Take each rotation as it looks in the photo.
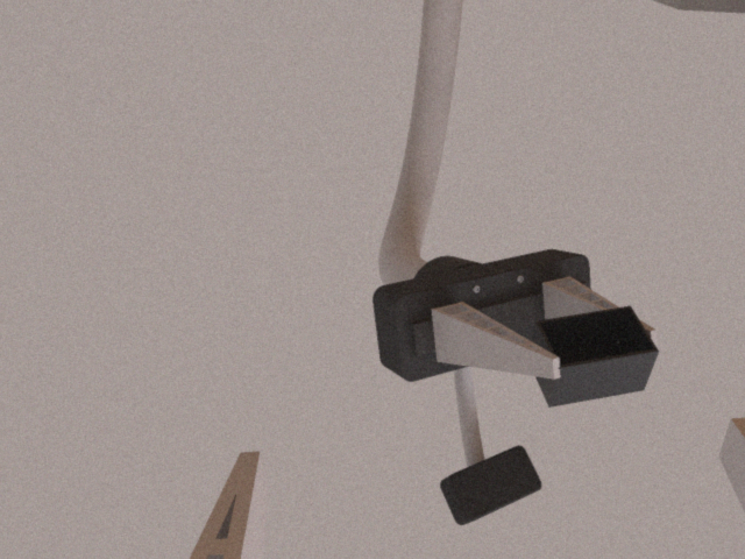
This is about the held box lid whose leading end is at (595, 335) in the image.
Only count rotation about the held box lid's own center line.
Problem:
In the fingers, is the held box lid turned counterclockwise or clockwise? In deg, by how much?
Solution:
12.9 degrees clockwise
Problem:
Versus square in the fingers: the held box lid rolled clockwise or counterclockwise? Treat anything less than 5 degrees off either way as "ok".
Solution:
clockwise
